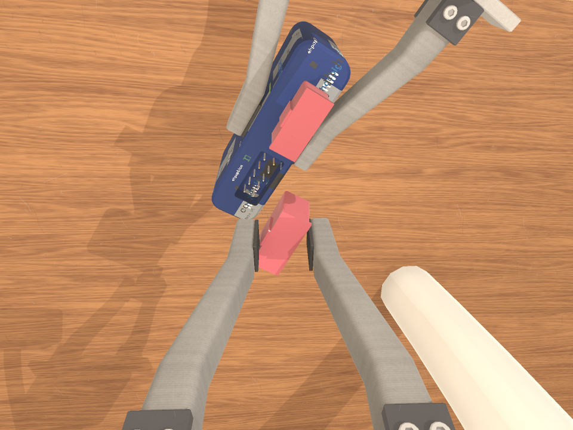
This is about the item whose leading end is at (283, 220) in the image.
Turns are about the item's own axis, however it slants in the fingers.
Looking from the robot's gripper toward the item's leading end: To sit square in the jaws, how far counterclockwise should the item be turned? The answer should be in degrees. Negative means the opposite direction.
28
